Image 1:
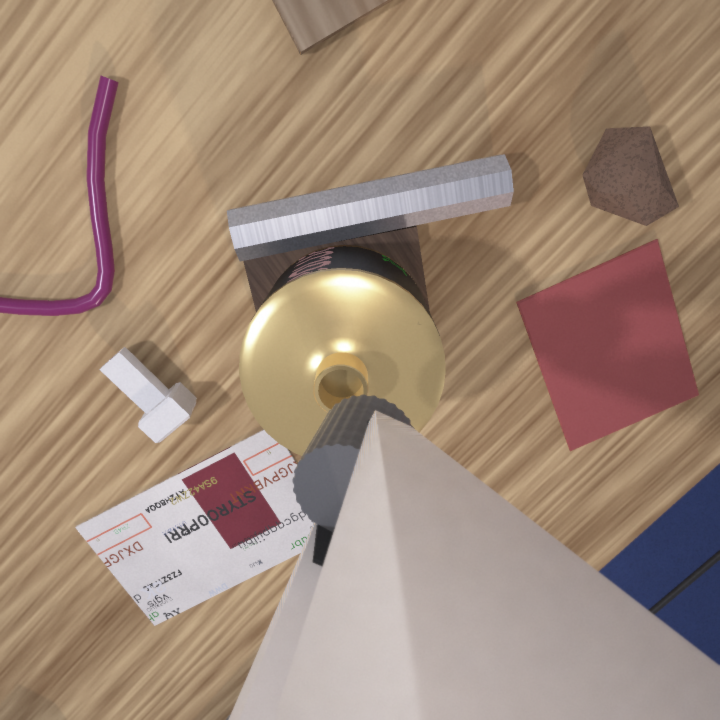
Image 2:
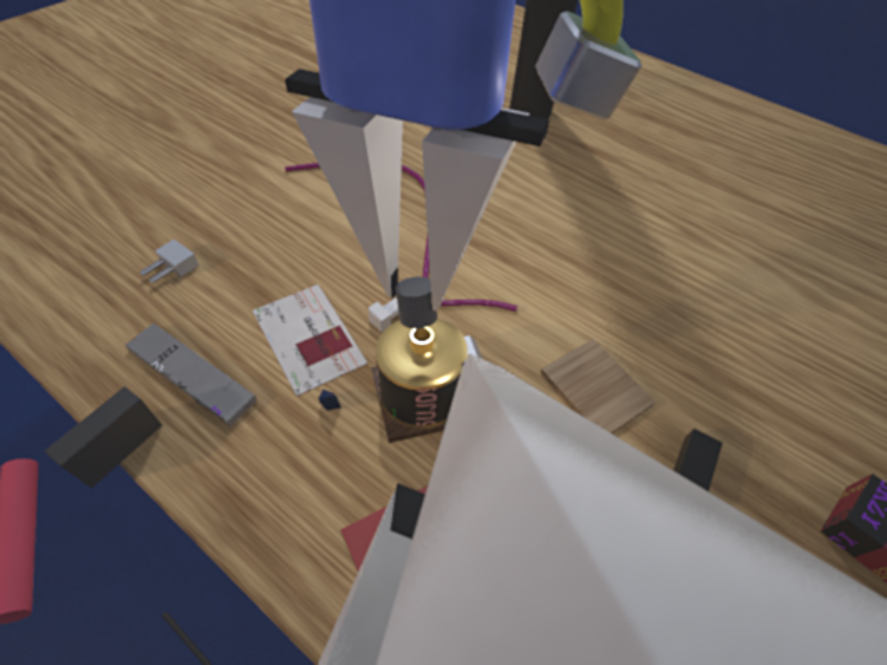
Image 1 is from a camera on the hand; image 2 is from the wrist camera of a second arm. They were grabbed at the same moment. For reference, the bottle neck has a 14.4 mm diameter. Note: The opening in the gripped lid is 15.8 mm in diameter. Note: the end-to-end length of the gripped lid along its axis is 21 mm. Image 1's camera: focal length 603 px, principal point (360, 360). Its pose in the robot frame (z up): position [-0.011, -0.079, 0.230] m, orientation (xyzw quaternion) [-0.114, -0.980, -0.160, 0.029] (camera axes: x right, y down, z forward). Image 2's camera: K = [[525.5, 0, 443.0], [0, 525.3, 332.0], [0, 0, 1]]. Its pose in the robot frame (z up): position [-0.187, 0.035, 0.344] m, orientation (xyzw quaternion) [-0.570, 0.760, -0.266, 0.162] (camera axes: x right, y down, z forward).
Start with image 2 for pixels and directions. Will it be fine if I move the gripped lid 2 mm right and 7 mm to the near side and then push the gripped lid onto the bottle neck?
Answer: Not yet. That move goes the wrong way. Swing the gripped lid's tail end 5.5° right and 13.1° to the near side, pivoting on its leading end. Shift the gripped lid 2 mm right and 7 mm to the far side. Then push it straight on.
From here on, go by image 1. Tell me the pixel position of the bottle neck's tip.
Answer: (340, 390)
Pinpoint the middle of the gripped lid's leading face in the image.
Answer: (368, 437)
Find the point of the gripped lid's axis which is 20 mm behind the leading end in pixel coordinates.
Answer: (346, 489)
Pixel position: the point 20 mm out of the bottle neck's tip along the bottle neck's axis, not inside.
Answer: (338, 423)
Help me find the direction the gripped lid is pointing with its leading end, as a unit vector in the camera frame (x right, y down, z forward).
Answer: [0.23, -0.39, 0.89]
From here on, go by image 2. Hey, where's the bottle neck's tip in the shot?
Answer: (422, 334)
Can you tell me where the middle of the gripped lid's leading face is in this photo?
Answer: (418, 318)
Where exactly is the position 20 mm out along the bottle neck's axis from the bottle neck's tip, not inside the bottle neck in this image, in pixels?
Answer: (422, 312)
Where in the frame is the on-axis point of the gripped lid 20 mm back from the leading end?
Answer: (415, 287)
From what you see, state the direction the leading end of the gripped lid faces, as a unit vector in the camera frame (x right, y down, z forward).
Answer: [0.07, 0.81, 0.58]
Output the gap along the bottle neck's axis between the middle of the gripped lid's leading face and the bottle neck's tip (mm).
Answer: 23 mm
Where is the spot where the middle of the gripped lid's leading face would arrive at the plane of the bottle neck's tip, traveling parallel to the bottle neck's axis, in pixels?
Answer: (418, 343)
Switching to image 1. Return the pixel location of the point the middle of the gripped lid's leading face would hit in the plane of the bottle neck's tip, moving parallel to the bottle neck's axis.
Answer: (367, 399)
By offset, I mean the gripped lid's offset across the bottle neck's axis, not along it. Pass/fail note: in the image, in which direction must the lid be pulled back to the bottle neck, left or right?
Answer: Left
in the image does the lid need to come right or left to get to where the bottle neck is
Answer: left
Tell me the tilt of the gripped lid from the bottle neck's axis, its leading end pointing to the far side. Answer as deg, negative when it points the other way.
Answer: -5.2
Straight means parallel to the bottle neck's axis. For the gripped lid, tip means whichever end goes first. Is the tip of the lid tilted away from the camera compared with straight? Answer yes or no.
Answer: no
